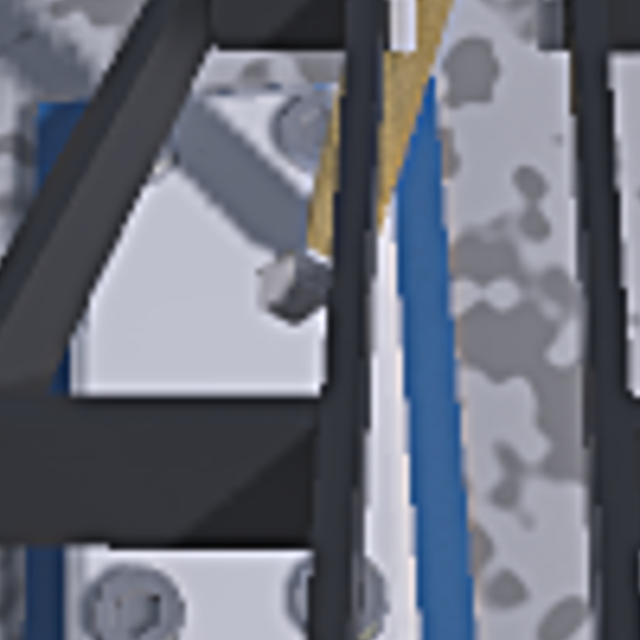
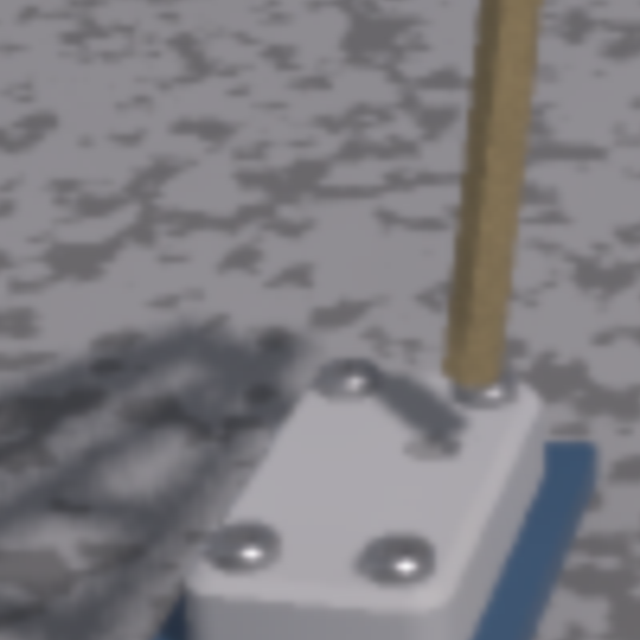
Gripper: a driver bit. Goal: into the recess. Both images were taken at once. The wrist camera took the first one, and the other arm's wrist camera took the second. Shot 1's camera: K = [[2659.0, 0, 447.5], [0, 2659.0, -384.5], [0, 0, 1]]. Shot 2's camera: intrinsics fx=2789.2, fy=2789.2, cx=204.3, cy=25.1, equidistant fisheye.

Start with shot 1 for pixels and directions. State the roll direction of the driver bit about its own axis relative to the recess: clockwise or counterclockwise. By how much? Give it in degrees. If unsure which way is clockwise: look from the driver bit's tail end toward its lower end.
clockwise, 4°

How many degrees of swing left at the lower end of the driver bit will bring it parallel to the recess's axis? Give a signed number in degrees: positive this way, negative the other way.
-8
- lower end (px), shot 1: (340, 230)
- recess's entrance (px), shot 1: (293, 286)
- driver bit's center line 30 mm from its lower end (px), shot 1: (388, 62)
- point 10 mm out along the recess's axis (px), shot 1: (286, 234)
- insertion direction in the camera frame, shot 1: [0.01, 0.60, 0.80]
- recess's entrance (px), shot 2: (432, 447)
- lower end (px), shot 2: (471, 375)
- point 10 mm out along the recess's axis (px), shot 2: (428, 358)
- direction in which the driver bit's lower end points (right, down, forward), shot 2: [-0.05, 0.92, 0.38]
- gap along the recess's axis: 0.79 cm
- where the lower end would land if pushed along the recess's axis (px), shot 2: (474, 445)
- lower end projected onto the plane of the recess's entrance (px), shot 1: (344, 271)

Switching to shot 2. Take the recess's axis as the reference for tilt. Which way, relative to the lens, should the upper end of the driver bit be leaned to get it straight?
Away from the lens

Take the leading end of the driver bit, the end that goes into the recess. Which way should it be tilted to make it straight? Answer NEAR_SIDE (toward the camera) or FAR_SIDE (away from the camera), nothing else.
NEAR_SIDE
